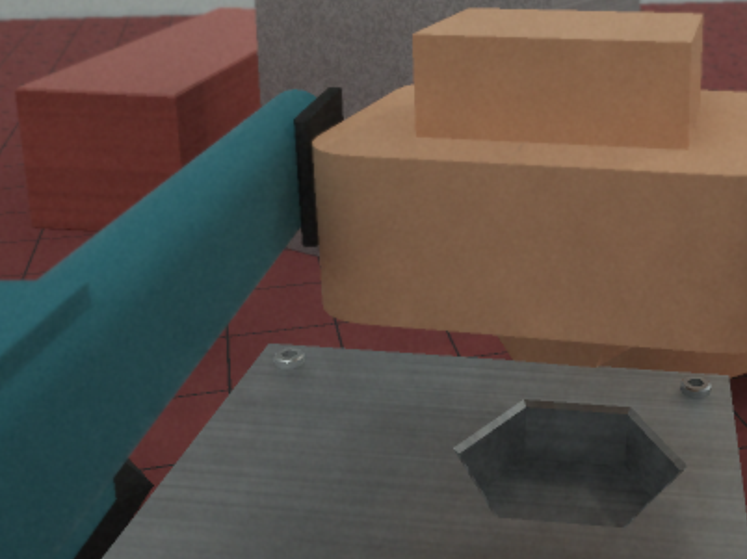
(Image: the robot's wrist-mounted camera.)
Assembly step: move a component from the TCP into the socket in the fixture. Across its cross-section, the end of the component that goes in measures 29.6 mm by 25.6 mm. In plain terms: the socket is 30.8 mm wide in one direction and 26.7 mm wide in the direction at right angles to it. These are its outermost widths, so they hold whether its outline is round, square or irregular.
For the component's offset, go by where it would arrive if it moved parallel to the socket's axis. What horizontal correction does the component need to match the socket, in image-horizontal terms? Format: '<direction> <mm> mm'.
right 0.8 mm
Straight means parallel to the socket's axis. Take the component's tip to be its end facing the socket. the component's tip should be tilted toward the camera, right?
no
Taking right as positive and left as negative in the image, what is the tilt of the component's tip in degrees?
1.7°
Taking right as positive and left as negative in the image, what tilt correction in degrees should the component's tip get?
-1.7°
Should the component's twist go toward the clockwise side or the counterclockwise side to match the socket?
counterclockwise
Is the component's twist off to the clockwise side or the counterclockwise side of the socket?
clockwise
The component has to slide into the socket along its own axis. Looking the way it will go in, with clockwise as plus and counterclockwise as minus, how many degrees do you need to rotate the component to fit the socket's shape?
-5.5°
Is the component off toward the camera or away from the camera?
away from the camera
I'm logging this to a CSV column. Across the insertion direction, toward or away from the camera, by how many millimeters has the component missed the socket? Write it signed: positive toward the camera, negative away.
-6.9
